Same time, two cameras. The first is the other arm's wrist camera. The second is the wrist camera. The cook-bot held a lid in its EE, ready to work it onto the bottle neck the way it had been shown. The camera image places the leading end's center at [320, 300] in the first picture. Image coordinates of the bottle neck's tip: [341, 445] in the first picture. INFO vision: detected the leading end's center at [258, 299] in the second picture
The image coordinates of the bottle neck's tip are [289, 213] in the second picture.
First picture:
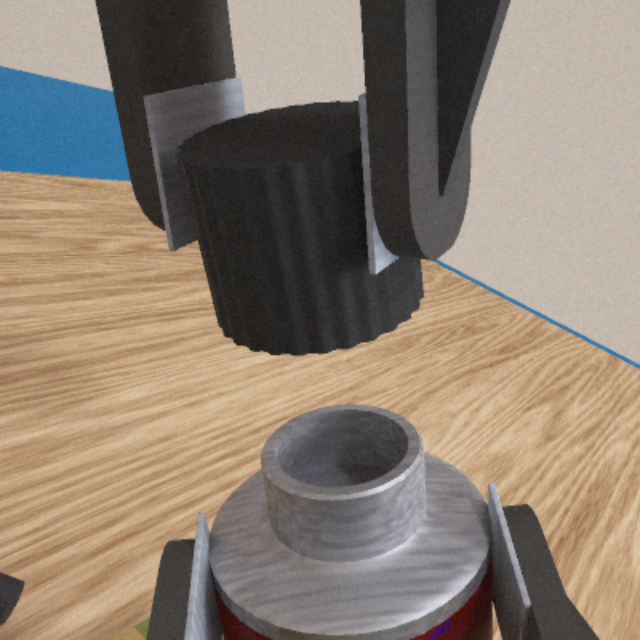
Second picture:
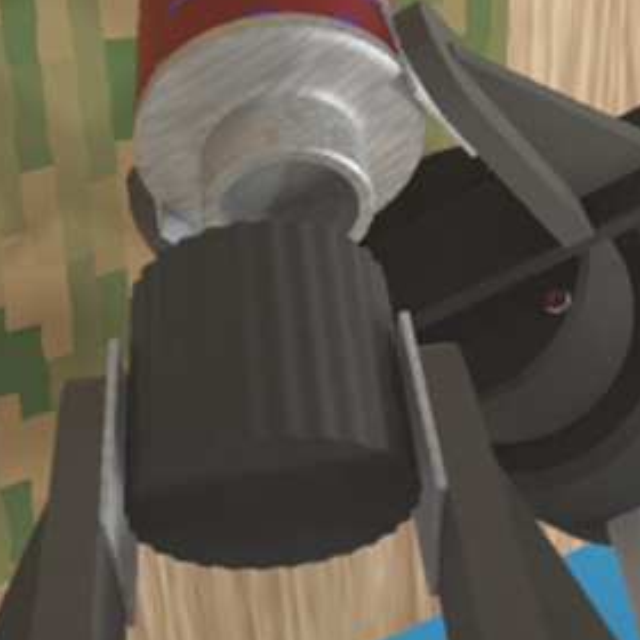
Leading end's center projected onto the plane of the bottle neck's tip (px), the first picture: [332, 416]
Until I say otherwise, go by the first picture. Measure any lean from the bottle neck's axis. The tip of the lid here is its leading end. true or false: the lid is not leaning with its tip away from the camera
false
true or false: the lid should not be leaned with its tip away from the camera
true
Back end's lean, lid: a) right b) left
b
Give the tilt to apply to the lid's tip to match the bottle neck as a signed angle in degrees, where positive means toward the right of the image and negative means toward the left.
-3.2°
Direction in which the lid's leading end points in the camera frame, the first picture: [0.13, 0.88, 0.46]
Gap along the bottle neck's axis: 20.5 mm
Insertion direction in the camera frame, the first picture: [0.08, 0.92, 0.39]
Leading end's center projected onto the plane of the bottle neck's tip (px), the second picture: [248, 182]
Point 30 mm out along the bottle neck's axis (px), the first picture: [323, 259]
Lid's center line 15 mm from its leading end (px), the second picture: [266, 412]
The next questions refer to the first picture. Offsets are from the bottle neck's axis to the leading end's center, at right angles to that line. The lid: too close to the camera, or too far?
Too far
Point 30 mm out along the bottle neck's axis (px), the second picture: [311, 394]
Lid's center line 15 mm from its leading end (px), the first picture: [305, 207]
